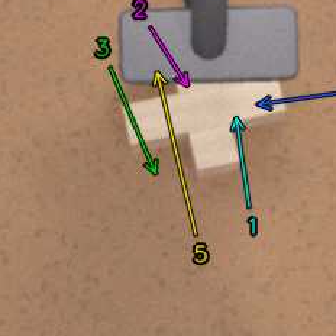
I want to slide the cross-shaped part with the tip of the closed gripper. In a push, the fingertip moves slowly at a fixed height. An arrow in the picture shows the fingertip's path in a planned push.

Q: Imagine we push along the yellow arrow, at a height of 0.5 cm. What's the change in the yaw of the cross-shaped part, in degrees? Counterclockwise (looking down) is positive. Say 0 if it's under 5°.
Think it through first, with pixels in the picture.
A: The push goes from (195, 234) to (157, 72).
In the picture, it goes mostly up.
The center of mass is at (203, 112).
The push's line passes left of the center of mass.
Pushing up, left of the center of mass, turns it clockwise.
Answer: -53
